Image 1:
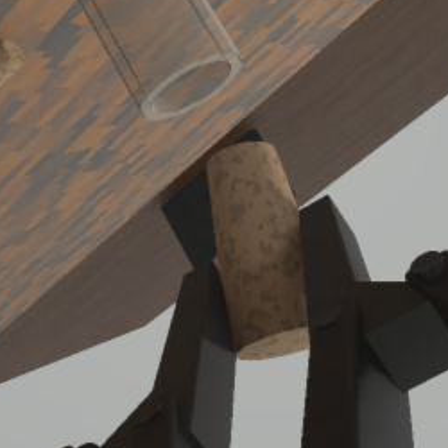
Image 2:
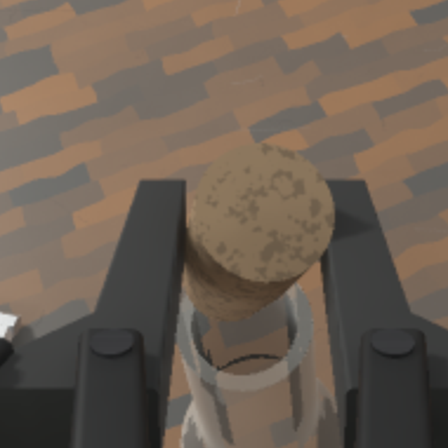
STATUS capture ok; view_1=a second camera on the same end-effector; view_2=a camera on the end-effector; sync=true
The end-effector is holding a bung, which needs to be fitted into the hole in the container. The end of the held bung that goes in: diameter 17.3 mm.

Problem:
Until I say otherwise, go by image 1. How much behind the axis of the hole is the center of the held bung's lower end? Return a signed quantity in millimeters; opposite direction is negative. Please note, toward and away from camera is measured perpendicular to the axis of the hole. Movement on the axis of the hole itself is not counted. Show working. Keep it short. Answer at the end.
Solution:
Image 1: tip at [241, 158], hole at [192, 87]
Image 2: tip at [227, 276], hole at [244, 323]
Let g be the gap along the axis, d the offset away from image 1's camera, and s the offset to the right in image 1
s ≈ 1.2 mm
In image 1 it looks 16.9 mm out along the axis: 0.94 g + 0.35 d = 16.9
In image 2 it looks 7.4 mm out along the axis: 0.42 g + 0.84 d + 0.33 s = 7.4
Solving: g = 18.3 mm, d = -0.8 mm
Answer: -0.8

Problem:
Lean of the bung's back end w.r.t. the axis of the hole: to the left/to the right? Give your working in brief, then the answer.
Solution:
Tip at [241, 158]
30 mm back along its center line: [278, 307]
If it were straight, that would be at [320, 293]
The difference has a component of 42.9 px to the left
At about 5.52 px/mm, that's 42.9 / 5.52 = 7.8 mm
Its back end leans asin(7.8 / 30) = 15° that way, so its tip points to the right
Answer: left

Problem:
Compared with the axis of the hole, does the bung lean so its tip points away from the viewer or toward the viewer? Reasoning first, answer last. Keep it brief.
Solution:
If it were straight, the bung would be seen about 75° from end-on
It's seen about 65° from end-on
Its back end leans 75 - 65 = 10° toward the viewer, so its tip points away from the viewer
Answer: away

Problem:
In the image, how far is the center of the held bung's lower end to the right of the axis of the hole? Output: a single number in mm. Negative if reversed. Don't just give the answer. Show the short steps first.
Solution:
Tip at [241, 158], hole at [192, 87]
Gap along the axis ≈ 18.3 mm
Pushed straight in, it lands at [196, 83]
Its miss has a component of 5.8 px to the right
Scale that way ≈ 4.93 px/mm
Offset = 5.8 / 4.93 = 1.2 mm
Answer: 1.2
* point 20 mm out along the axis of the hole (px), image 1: [240, 169]
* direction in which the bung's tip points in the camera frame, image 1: [-0.24, -0.84, 0.48]
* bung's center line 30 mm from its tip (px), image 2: [256, 224]
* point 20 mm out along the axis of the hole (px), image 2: [235, 268]
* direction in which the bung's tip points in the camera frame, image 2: [-0.15, 0.46, 0.87]
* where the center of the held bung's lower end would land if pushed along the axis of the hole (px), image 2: [236, 327]

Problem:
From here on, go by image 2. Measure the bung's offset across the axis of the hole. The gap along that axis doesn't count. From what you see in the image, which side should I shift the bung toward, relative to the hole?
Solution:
The right

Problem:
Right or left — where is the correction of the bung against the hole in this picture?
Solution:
Right
